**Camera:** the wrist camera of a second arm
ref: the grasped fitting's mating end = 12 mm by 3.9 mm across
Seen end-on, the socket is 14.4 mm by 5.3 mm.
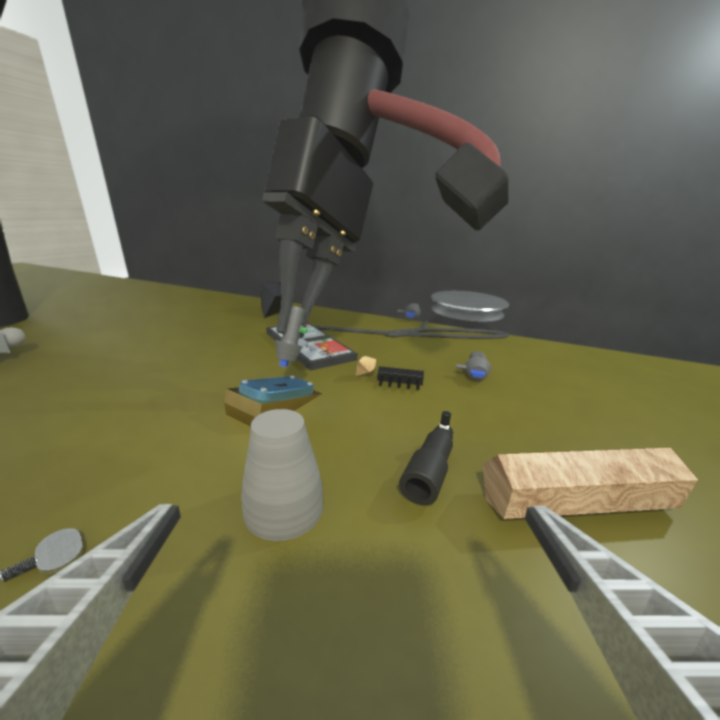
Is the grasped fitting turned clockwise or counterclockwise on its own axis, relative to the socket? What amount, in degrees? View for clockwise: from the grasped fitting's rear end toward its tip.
Hard to tell from this view: probably between 21° counterclockwise and 50° counterclockwise. I'd look again from closer, or from another side.

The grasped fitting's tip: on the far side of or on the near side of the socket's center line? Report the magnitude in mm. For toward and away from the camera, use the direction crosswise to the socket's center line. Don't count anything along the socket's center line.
Hard to tell from this view: somewhere between 5.0 mm to the near side and 8.0 mm to the far side. I'd look again from closer, or from another side.

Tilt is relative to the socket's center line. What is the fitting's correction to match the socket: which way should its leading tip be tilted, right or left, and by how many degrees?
Right, 3 degrees

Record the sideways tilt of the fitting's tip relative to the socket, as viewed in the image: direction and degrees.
Left, 3°

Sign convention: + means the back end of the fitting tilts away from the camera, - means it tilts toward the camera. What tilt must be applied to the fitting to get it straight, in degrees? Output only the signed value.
-6

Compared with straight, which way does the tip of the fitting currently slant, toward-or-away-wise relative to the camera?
Toward the camera

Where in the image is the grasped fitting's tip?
[284, 365]

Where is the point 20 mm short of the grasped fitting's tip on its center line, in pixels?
[290, 340]

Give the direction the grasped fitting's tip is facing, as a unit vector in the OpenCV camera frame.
[-0.24, 0.97, 0.07]

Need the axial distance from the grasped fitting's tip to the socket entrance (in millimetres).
14.6 mm

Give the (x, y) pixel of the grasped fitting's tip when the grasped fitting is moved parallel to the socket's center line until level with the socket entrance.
[281, 384]
